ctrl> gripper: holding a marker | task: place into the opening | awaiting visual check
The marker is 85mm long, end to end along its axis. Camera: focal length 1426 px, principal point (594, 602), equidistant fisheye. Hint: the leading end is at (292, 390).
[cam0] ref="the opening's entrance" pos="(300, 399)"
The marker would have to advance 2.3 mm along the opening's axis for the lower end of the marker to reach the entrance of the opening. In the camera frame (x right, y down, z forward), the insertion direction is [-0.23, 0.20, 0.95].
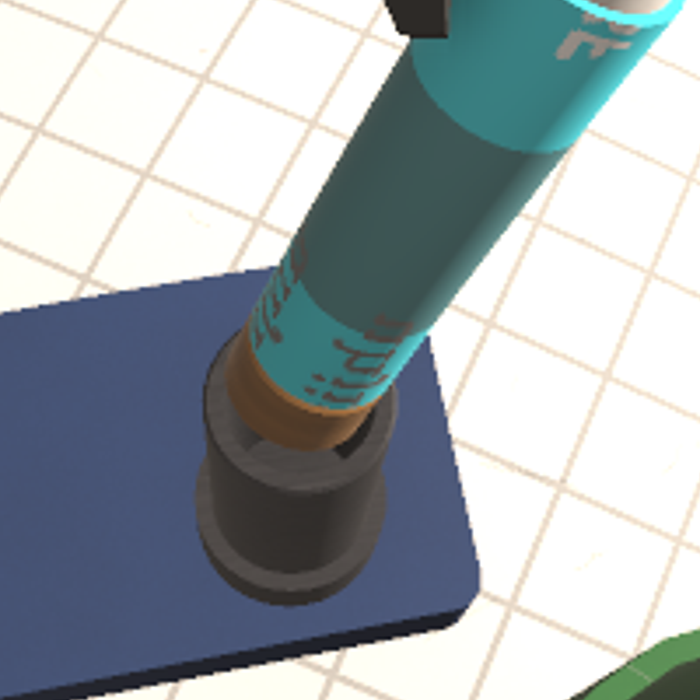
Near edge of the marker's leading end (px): (292, 445)
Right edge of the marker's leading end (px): (352, 405)
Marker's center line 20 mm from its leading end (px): (373, 266)
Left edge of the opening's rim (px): (223, 392)
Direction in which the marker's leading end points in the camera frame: [-0.49, 0.39, 0.78]
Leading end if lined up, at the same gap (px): (301, 390)
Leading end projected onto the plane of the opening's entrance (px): (292, 398)

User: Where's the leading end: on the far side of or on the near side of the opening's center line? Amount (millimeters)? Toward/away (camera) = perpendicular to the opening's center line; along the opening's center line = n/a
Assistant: 0.0 mm

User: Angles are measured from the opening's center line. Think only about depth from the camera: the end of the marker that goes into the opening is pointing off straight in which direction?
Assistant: Toward the camera

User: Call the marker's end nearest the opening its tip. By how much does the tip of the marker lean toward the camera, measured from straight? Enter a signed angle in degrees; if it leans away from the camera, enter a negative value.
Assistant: 14°

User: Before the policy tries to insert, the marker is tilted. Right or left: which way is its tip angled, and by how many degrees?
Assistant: Left, 16 degrees

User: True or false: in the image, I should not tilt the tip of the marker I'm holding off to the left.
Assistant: True
